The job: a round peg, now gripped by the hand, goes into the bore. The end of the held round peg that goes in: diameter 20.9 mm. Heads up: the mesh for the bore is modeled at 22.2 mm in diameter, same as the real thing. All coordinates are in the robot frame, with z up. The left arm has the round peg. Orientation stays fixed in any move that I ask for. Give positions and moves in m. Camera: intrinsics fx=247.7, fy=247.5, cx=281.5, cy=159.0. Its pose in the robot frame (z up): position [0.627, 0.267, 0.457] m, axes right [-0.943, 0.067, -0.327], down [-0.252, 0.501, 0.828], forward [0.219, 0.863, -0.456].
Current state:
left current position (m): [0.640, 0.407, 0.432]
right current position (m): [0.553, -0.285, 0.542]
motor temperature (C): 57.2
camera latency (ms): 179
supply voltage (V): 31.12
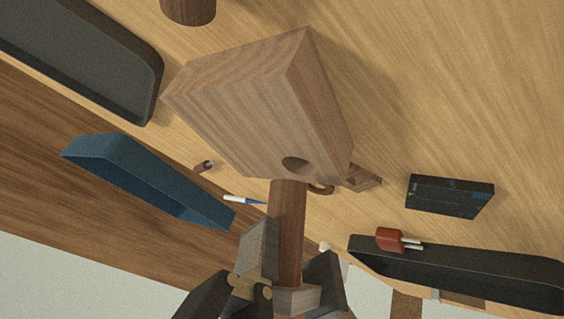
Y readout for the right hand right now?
-0.285 m
